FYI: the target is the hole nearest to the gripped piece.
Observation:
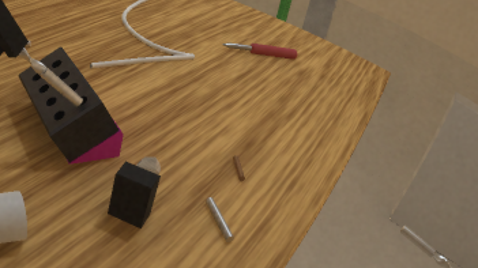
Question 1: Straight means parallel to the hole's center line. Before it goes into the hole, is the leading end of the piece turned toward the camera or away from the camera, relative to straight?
toward

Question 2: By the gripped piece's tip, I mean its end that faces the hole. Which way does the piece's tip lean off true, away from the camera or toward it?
Toward

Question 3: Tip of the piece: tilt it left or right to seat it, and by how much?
Left by 14.0°

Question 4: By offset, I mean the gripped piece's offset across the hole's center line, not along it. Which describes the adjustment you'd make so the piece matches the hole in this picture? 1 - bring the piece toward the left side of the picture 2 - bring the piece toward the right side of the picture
2

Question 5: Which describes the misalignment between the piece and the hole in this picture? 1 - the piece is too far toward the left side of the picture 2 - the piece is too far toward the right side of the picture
1

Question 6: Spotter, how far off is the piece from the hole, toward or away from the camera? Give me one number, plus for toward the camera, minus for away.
+4 mm

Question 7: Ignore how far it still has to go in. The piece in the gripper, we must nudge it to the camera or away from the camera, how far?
Away from the camera, 4 mm.
